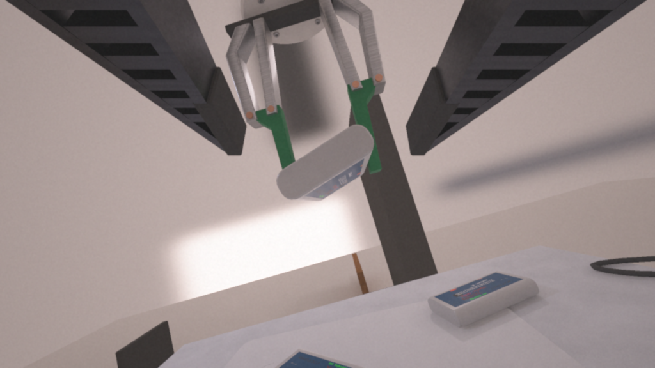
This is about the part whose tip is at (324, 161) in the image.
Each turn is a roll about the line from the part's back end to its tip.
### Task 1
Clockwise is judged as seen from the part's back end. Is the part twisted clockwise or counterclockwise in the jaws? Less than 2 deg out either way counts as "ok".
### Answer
Clockwise

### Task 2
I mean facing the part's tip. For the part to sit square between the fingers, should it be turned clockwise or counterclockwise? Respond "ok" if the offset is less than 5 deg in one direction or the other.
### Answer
Clockwise
